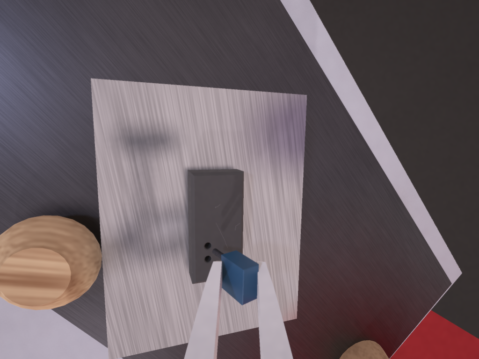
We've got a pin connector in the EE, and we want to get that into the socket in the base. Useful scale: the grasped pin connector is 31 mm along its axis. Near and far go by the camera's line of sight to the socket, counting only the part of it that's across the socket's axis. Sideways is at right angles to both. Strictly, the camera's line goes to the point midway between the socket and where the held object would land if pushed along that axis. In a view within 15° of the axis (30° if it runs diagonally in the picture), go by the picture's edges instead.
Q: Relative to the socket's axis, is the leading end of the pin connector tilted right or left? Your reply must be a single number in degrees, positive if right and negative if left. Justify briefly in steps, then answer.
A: Leading end at x=214, y=258
30 mm back along its center line: x=249, y=283
If it were straight, that would be at x=230, y=287
The difference has a component of 19.1 px right
At about 2.32 px/mm, that's 19.1 / 2.32 = 8.2 mm
Its rear end leans asin(8.2 / 30) = 16° that way, so its leading end points left
Answer: -16
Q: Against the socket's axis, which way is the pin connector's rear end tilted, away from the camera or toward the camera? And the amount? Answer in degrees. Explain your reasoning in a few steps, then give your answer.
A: Leading end at x=214, y=258
30 mm back along its center line: x=249, y=283
If it were straight, that would be at x=230, y=287
The difference has a component of 9.9 px away from the camera
At about 1.98 px/mm, that's 9.9 / 1.98 = 5.0 mm
Its rear end leans asin(5.0 / 30) = 10° that way, so its leading end points toward the camera
Answer: away, 10°
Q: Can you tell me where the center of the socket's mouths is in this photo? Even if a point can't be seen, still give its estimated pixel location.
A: x=208, y=252
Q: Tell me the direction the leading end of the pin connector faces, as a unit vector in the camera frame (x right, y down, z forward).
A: [-0.60, -0.15, 0.79]
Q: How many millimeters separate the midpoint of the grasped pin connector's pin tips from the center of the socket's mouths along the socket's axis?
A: 10.5 mm
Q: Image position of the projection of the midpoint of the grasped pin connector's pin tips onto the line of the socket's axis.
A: x=212, y=260
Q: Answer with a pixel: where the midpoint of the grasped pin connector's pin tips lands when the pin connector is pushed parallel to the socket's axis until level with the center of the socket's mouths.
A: x=210, y=250
